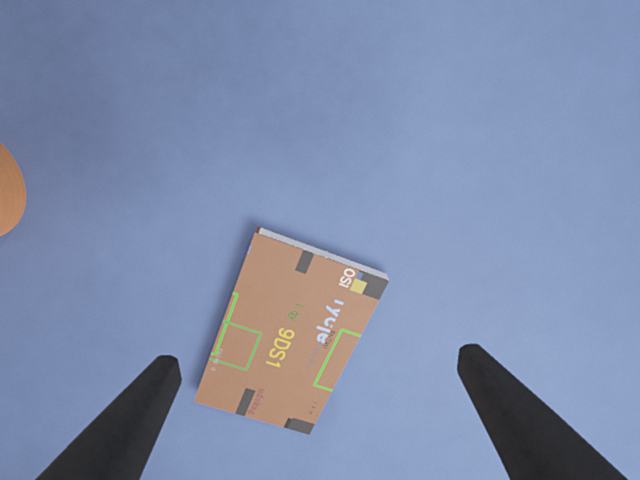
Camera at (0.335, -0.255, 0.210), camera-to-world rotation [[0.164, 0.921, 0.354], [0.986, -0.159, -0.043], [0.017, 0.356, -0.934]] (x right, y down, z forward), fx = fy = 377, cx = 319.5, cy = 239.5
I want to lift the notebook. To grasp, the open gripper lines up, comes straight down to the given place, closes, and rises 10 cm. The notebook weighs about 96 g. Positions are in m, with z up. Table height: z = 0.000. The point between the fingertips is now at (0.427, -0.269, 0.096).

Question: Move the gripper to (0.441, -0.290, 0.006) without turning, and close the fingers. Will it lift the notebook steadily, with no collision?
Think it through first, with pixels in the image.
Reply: Open fingertips: (201, 292) and (370, 286)
Their height above the table: 0.006 m
Way in: a finger hits the notebook at (375, 281).
Answer: No.

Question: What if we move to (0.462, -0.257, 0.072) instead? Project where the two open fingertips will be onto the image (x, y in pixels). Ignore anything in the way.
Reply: (244, 391) and (468, 383)

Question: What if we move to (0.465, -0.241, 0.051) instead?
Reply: (283, 361) and (483, 354)

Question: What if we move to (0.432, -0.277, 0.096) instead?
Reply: (161, 383) and (435, 373)

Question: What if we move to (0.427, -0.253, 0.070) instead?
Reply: (235, 323) and (472, 314)

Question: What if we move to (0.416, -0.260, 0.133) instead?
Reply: (152, 427) and (537, 413)

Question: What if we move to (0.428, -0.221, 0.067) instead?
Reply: (309, 311) and (544, 302)
